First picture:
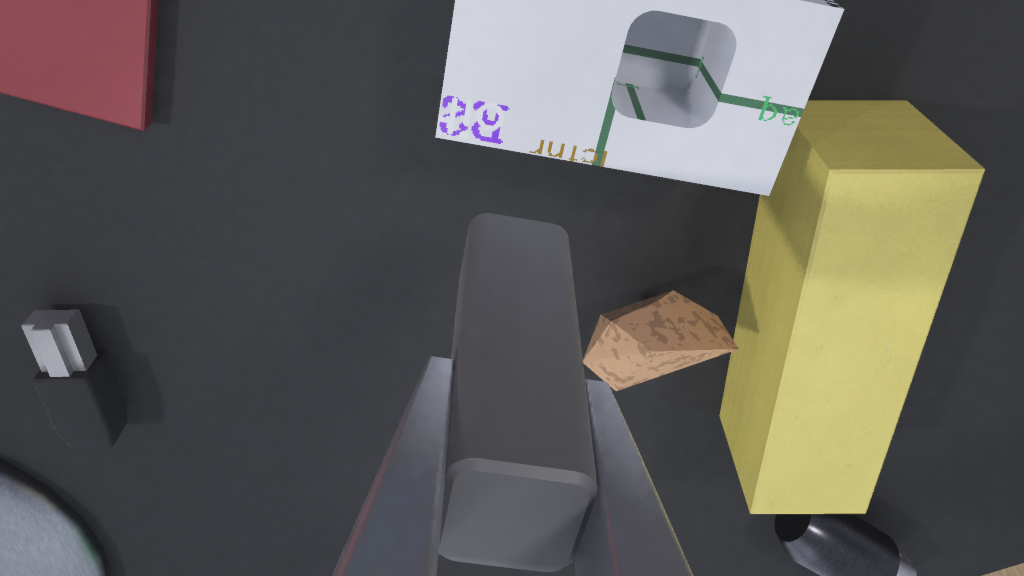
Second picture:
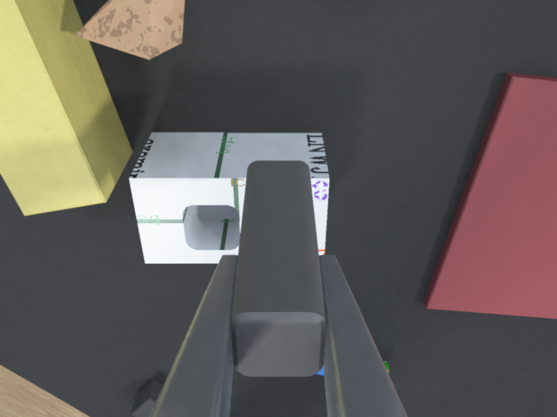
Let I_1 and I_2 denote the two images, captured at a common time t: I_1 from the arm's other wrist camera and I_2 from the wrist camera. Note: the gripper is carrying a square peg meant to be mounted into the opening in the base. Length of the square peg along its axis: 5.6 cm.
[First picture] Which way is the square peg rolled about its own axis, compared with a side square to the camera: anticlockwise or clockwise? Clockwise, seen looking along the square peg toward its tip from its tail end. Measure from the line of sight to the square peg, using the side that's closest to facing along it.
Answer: clockwise

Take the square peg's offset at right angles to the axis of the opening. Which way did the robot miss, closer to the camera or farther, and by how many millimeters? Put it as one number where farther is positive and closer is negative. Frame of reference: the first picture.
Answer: +17.8 mm

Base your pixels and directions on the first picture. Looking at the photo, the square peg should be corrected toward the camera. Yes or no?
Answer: Yes
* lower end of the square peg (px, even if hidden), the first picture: [512, 258]
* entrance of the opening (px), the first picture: [672, 71]
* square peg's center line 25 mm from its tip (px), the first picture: [512, 349]
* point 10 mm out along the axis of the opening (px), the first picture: [683, 91]
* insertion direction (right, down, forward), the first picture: [0.00, -0.55, 0.83]
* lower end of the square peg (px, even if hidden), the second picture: [278, 185]
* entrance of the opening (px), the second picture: [211, 228]
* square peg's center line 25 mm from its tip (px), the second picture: [278, 241]
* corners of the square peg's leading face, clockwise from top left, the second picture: [250, 161], [306, 161], [304, 208], [252, 208]
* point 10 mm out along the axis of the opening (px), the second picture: [208, 246]
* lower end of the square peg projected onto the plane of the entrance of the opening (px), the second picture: [278, 150]
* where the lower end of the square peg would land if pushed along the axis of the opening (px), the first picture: [512, 200]
